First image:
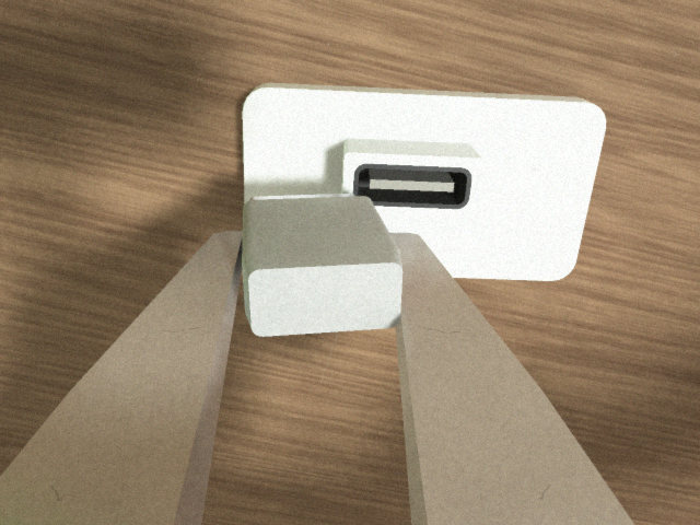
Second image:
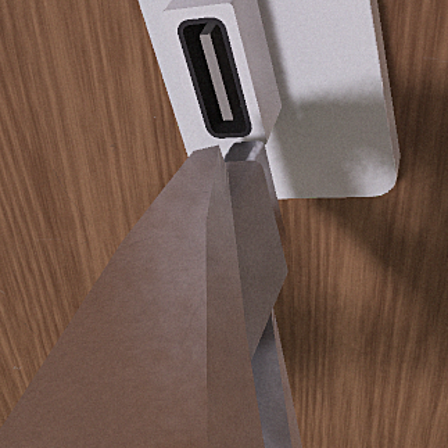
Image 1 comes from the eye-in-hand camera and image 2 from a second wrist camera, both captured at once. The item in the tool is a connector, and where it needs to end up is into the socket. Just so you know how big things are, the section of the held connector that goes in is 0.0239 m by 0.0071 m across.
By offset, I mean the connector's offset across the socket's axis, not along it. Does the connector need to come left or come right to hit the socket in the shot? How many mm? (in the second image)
Left, 17.3 mm
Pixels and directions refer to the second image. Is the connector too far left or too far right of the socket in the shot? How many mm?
Right, 17.3 mm
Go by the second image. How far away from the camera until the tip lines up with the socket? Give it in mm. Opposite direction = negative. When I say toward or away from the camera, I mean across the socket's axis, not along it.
-17.2
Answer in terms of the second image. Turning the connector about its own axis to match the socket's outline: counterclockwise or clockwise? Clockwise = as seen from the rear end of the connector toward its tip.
clockwise
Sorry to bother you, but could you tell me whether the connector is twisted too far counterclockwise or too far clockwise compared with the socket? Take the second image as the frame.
Counterclockwise
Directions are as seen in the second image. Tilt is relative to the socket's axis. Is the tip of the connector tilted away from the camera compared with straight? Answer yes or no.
yes
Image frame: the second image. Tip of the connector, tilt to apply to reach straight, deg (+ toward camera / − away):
6°
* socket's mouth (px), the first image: (412, 186)
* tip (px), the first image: (304, 209)
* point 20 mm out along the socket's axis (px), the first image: (423, 217)
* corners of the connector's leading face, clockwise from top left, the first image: (248, 196), (358, 192), (357, 222), (250, 227)
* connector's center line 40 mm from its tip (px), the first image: (325, 292)
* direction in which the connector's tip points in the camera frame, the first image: [-0.15, -0.41, 0.90]
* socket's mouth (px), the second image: (215, 80)
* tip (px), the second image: (259, 193)
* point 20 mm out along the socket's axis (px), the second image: (183, 137)
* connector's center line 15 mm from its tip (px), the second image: (238, 233)
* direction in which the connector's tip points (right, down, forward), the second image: [0.32, -0.46, 0.83]
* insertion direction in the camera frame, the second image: [0.28, -0.58, 0.77]
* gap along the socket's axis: 4.8 mm
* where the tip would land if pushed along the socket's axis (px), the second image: (265, 179)
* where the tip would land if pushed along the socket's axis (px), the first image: (305, 202)
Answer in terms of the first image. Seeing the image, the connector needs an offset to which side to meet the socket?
The right
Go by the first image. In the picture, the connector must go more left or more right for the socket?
More right
